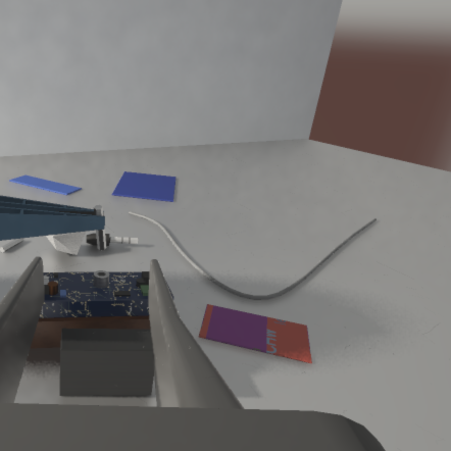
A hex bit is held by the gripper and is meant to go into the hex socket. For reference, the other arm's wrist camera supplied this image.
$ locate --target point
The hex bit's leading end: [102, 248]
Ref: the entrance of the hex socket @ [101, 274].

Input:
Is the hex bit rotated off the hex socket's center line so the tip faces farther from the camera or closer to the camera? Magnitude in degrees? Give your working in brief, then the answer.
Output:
Tip at [102, 248]
30 mm back along its center line: [98, 209]
If it were straight, that would be at [104, 206]
The difference has a component of 2.9 px closer to the camera
At about 0.51 px/mm, that's 2.9 / 0.51 = 5.7 mm
Its back end leans asin(5.7 / 30) = 11° that way, so its tip points farther from the camera
So: farther, 11 deg
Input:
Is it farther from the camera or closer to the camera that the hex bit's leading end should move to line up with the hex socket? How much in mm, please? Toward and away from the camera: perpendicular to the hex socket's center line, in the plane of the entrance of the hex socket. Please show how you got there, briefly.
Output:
Tip at [102, 248], hex socket at [101, 274]
Gap along the axis ≈ 18.3 mm
Pushed straight in, it lands at [100, 272]
Its miss has a component of 1.7 px farther from the camera
Scale that way ≈ 0.67 px/mm
Offset = 1.7 / 0.67 = 2.5 mm
So: closer, 2.5 mm
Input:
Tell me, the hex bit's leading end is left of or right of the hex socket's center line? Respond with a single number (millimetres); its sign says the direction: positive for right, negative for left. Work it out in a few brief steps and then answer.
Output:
Tip at [102, 248], hex socket at [101, 274]
Gap along the axis ≈ 18.3 mm
Pushed straight in, it lands at [100, 272]
Its miss has a component of 1.0 px left
Scale that way ≈ 1.45 px/mm
Offset = 1.0 / 1.45 = 0.7 mm
So: -0.7
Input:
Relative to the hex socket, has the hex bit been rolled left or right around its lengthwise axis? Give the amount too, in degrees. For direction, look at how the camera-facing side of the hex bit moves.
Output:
Unclear from this view: somewhere between 43 deg left and 11 deg right. A closer look or another angle would help.
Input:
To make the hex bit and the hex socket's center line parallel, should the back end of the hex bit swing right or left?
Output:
right
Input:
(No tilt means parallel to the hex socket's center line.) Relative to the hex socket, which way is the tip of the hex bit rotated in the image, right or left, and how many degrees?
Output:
Right, 7 degrees
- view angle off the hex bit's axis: 55 deg
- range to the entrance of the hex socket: 30.5 cm
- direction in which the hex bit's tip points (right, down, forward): [0.06, 0.81, 0.58]
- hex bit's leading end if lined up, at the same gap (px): [102, 249]
